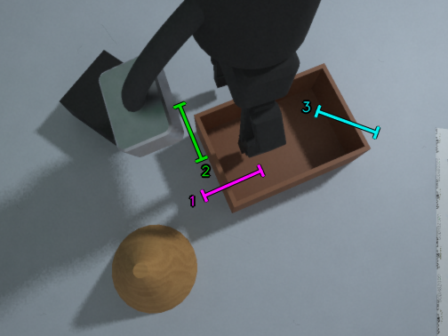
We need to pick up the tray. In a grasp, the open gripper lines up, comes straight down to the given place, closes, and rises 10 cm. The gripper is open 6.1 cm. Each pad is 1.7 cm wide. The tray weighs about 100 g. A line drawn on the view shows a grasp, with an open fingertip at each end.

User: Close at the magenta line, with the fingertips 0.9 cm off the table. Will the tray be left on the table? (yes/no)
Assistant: no
